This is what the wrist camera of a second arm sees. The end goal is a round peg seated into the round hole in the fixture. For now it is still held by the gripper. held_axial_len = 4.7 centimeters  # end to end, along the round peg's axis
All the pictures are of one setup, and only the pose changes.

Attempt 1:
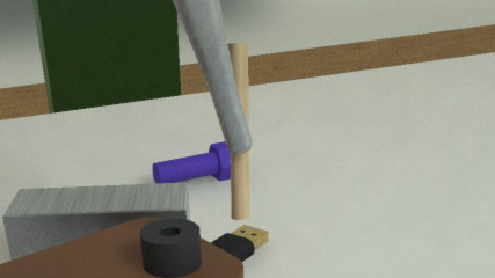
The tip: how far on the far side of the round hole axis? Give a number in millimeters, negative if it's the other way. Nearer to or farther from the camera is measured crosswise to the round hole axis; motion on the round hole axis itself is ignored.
+3
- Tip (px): [240, 218]
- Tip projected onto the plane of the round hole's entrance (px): [240, 222]

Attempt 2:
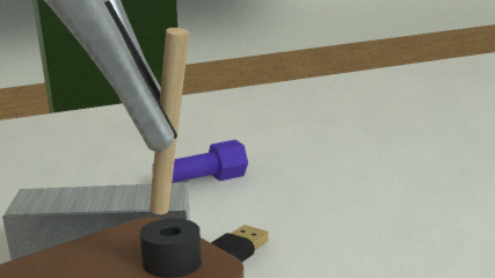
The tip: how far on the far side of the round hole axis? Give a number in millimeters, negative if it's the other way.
-6
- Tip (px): [158, 209]
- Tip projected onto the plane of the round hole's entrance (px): [161, 241]

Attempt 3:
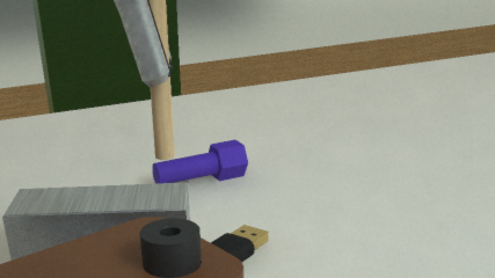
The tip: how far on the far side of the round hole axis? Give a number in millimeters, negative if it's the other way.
0
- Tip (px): [164, 156]
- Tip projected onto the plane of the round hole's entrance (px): [169, 231]
